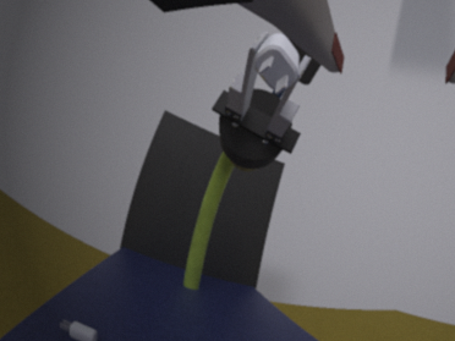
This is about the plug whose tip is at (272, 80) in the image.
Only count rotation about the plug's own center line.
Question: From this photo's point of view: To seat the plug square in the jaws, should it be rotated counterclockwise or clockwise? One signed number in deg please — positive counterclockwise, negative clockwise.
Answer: 25
